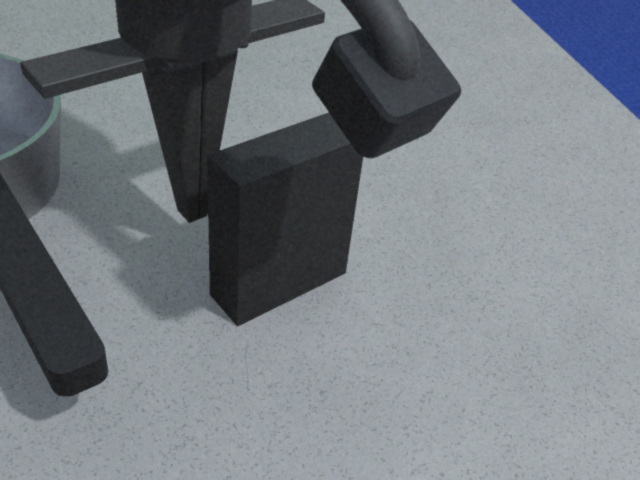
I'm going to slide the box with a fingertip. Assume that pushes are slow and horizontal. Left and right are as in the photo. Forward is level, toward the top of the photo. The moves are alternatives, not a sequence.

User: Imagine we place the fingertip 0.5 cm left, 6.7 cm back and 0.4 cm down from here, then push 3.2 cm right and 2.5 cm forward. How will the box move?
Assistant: It slides along with almost no turn.

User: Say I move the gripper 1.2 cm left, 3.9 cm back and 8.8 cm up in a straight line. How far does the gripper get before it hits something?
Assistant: All the way

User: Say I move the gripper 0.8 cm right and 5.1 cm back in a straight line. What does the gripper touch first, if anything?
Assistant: The box

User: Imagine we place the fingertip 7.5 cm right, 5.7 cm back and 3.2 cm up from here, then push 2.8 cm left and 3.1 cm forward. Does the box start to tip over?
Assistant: Yes

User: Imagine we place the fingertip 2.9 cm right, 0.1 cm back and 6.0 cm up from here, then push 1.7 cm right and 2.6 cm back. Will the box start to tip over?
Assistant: Yes.

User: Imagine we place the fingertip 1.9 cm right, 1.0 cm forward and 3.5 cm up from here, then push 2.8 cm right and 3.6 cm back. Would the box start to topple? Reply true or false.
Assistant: true

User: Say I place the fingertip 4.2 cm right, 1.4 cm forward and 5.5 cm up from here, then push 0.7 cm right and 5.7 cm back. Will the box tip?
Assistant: Yes
